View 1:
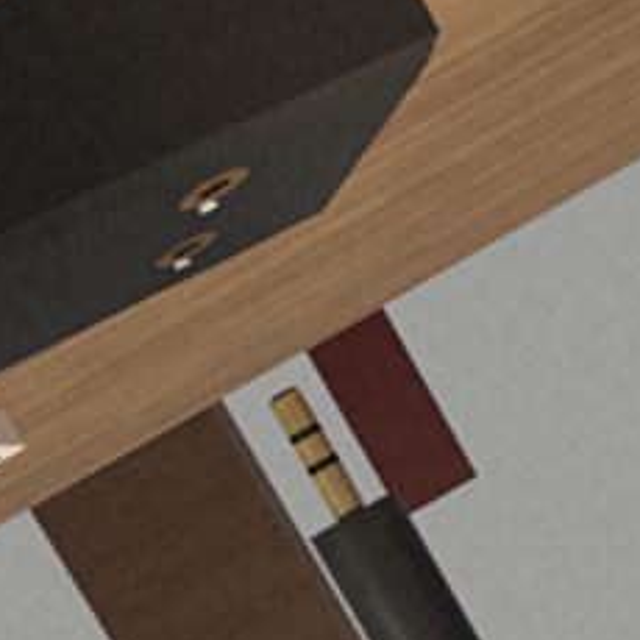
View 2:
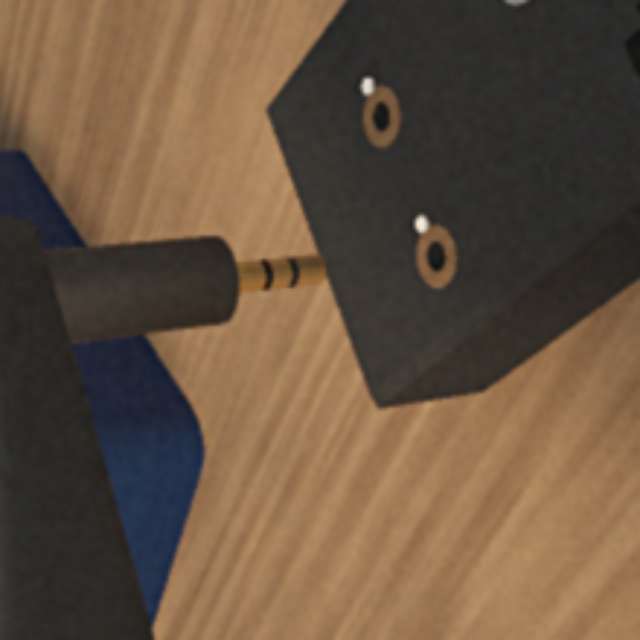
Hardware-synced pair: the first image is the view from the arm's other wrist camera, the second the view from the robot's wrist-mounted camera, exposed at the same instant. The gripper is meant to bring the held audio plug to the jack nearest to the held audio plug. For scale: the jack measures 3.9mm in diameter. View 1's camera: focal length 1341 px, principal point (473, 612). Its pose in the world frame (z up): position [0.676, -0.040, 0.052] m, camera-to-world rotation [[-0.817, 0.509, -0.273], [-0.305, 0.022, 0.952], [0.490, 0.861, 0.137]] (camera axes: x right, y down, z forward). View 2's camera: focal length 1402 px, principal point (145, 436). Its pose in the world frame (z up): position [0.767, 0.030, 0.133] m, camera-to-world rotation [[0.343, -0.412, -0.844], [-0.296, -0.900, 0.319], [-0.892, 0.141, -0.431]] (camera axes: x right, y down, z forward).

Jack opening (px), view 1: (213, 188)
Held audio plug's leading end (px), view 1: (281, 392)
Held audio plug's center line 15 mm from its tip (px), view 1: (357, 523)
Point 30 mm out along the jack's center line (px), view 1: (363, 450)
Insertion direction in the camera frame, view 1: [-0.49, -0.86, -0.14]
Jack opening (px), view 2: (436, 256)
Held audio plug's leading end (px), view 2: (321, 268)
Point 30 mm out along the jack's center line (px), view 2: (230, 278)
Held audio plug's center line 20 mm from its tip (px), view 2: (169, 285)
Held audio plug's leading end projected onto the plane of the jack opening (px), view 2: (465, 253)
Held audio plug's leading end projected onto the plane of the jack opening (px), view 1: (171, 202)
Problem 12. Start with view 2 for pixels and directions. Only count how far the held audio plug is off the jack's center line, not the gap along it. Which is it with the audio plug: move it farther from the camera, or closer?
Move it farther from the camera, 5.8 mm.
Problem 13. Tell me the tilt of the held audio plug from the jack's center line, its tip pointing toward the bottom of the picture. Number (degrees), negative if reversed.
0
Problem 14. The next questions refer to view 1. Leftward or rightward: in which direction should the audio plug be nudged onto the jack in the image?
Rightward
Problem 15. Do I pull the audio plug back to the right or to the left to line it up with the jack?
right
